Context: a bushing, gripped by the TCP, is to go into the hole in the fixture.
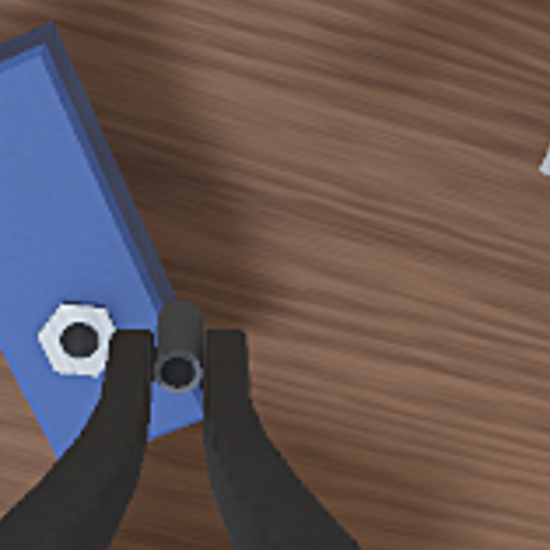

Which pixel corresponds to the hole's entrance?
[79, 340]
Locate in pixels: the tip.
[180, 321]
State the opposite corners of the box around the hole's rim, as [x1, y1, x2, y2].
[59, 321, 99, 359]
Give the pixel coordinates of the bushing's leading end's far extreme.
[180, 341]
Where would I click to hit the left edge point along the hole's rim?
[59, 341]
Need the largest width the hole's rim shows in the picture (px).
40 px
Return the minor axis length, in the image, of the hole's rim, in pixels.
37 px
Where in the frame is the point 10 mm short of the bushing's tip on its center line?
[178, 355]
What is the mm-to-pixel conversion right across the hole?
6.1
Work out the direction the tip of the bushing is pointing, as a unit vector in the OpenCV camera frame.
[0.00, -0.39, 0.92]
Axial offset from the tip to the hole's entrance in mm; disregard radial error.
27.2 mm
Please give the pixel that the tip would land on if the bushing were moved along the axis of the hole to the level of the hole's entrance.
[171, 256]
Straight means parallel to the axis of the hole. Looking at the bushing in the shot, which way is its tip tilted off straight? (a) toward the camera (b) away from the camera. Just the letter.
a
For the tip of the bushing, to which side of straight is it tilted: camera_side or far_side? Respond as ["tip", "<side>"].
["tip", "camera_side"]
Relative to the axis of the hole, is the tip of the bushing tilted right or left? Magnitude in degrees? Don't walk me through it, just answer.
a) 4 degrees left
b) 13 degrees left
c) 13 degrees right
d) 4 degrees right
d
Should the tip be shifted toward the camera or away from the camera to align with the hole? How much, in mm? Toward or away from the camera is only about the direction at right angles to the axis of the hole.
away, 14.1 mm
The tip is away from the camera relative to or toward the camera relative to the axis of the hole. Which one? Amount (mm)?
toward, 14.1 mm
